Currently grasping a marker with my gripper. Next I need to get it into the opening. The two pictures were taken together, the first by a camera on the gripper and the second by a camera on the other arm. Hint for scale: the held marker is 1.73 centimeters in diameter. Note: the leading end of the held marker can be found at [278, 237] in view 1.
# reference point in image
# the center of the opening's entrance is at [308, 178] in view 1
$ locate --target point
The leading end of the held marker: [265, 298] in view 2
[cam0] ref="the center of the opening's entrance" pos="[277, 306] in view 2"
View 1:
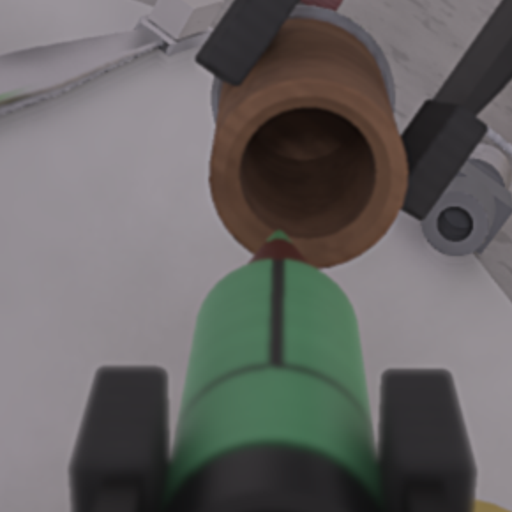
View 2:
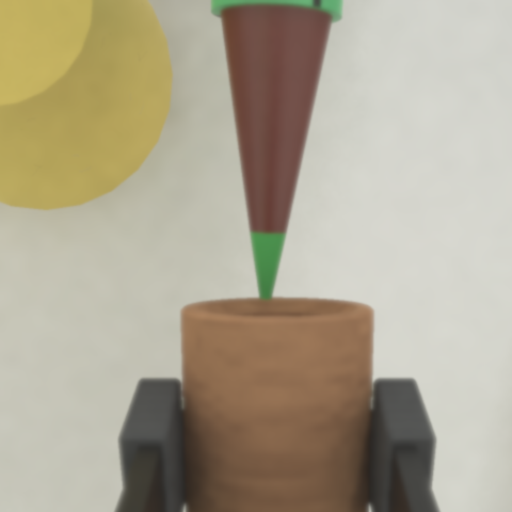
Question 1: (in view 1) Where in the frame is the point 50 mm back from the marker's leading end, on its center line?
[276, 382]

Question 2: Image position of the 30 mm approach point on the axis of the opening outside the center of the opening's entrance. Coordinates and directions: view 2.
[277, 69]

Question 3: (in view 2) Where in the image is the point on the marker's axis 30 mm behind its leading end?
[274, 77]

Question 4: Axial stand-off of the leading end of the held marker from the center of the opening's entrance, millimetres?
0 mm

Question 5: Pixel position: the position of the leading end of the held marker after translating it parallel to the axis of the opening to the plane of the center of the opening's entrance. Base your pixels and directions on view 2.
[265, 300]

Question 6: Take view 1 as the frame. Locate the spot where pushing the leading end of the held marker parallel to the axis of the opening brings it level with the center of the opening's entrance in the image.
[278, 236]

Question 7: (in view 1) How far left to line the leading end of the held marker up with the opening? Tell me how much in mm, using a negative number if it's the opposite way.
-4

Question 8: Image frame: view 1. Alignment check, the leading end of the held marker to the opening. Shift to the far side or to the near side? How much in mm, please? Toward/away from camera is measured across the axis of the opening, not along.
Near side, 8 mm

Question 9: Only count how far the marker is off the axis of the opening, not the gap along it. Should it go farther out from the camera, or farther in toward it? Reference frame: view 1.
Farther in toward the camera, 8 mm.

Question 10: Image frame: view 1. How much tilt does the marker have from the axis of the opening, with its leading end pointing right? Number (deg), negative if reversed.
0.2

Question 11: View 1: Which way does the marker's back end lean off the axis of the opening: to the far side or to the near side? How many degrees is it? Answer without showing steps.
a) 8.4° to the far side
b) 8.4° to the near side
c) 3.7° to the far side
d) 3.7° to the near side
d

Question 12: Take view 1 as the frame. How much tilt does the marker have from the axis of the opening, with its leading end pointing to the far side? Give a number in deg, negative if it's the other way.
3.7

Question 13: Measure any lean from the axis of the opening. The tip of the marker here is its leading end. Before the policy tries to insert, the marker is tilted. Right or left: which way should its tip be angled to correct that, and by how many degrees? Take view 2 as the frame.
Right, 2.4 degrees

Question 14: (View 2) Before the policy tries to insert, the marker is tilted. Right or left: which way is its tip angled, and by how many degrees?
Left, 2.4 degrees

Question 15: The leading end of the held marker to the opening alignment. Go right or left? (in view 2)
Right

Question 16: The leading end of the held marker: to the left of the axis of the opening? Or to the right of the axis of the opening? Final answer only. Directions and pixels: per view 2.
Left
